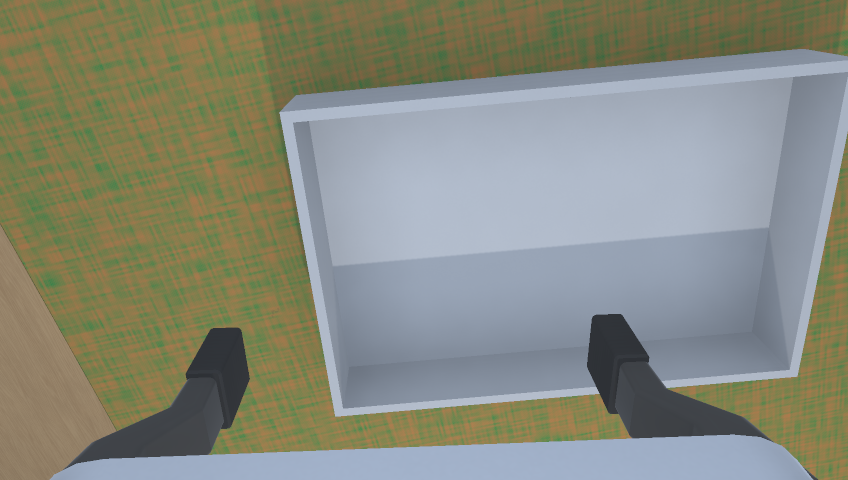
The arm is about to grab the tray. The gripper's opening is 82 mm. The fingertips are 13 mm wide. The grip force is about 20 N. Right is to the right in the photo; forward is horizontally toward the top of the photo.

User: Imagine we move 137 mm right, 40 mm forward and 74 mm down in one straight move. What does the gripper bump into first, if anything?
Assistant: Nothing
